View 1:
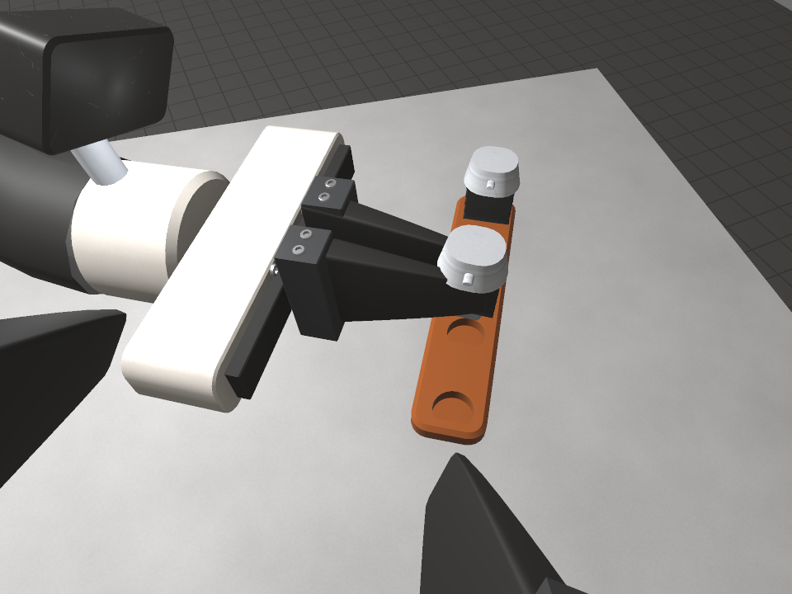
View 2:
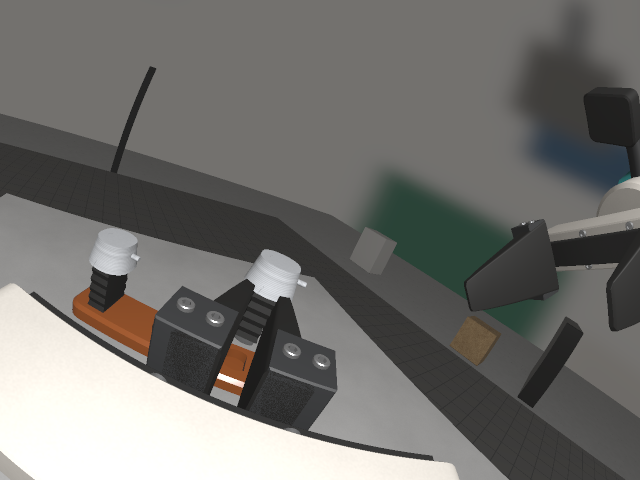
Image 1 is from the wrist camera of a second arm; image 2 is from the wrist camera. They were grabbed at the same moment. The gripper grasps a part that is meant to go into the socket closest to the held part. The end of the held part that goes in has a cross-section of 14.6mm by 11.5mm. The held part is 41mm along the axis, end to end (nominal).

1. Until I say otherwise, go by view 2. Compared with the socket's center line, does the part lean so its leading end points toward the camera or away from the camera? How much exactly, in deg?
toward, 1 degree
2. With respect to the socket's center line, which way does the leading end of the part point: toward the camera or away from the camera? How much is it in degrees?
toward, 1 degree
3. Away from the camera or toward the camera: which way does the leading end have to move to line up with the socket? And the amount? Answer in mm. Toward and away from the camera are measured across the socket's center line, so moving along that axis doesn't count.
away, 1.8 mm
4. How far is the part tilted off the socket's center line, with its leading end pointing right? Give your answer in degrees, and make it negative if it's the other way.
-2
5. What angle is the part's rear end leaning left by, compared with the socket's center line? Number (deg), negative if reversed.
-2
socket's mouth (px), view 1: (466, 333)
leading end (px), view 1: (465, 309)
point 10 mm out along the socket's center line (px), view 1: (468, 320)
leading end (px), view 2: (245, 336)
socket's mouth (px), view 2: (235, 359)
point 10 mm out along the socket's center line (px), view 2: (241, 345)
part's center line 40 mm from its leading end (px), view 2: (280, 263)
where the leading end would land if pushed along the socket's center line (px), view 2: (235, 361)
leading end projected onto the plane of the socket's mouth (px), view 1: (462, 333)
